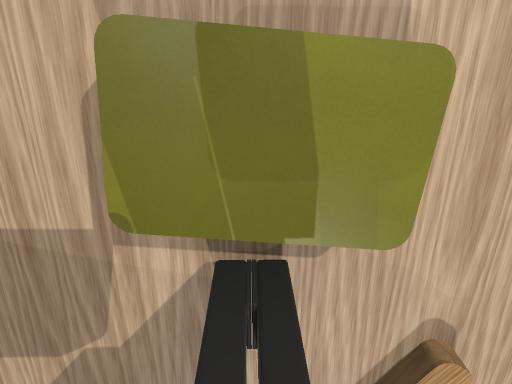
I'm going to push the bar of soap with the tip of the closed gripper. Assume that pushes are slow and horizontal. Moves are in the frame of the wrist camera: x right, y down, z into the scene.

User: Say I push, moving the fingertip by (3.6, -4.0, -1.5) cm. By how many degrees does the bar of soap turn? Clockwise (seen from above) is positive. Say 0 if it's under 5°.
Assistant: -32

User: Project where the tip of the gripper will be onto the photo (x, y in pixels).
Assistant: (368, 162)
